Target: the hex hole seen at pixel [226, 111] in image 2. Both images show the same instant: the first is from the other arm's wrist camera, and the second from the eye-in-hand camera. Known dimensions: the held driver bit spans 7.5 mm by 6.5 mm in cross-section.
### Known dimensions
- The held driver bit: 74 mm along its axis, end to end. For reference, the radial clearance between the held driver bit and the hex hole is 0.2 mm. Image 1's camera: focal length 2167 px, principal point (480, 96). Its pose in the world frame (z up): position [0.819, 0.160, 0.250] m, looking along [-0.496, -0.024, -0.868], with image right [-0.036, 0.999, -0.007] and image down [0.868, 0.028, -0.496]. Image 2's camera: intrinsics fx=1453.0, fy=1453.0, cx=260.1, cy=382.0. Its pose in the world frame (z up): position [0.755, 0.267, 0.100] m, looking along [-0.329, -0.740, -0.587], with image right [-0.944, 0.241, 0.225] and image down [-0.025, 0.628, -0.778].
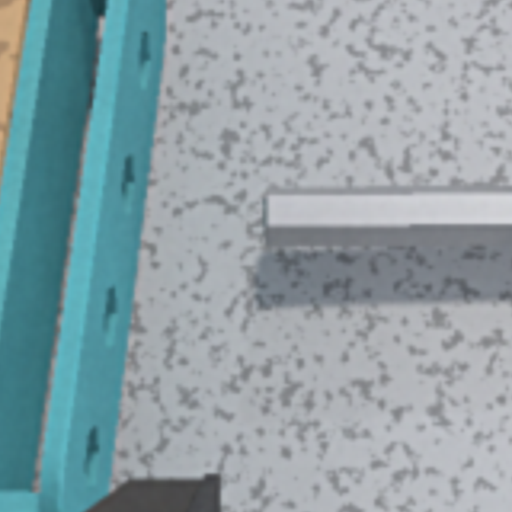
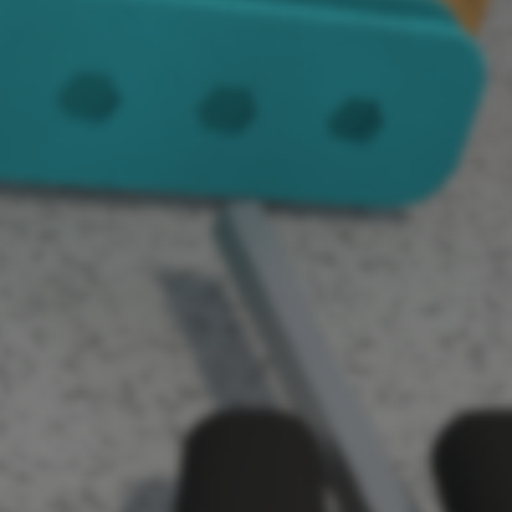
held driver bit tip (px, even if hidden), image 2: (239, 223)
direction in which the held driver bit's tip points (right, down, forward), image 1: [-1.00, 0.01, -0.02]
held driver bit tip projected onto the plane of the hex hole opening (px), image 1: (134, 213)
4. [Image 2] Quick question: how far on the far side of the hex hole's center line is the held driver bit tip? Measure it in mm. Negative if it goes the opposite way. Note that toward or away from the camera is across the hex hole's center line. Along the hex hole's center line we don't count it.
4.7
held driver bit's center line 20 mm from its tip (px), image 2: (290, 328)
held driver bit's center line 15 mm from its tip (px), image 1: (388, 216)
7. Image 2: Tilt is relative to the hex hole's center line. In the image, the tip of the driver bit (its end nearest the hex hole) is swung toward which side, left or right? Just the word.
left
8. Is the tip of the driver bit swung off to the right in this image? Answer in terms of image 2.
No.
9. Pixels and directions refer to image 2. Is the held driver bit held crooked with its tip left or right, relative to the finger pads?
left
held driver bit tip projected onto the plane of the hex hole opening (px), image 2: (210, 153)
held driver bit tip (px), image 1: (265, 217)
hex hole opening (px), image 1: (128, 184)
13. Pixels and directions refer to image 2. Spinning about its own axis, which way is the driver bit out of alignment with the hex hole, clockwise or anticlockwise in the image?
It's out anticlockwise.
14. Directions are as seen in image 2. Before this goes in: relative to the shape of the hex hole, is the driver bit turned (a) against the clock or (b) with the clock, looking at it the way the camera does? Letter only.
a
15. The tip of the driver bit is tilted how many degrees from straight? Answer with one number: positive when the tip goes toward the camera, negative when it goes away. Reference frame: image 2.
+2.8°
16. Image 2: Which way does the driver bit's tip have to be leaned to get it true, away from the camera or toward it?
Away
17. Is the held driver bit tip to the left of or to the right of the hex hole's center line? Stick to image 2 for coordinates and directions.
left
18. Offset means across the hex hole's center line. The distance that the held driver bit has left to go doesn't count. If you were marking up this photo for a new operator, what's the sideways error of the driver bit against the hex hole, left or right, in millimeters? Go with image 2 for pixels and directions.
Left, 4.0 mm
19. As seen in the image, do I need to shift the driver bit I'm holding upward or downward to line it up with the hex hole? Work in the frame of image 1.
upward
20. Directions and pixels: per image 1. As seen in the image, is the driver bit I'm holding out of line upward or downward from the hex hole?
downward
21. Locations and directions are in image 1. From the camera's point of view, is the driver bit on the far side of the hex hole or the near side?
The far side
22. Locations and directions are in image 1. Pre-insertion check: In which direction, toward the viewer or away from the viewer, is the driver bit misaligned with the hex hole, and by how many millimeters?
Away from the viewer, 5.1 mm
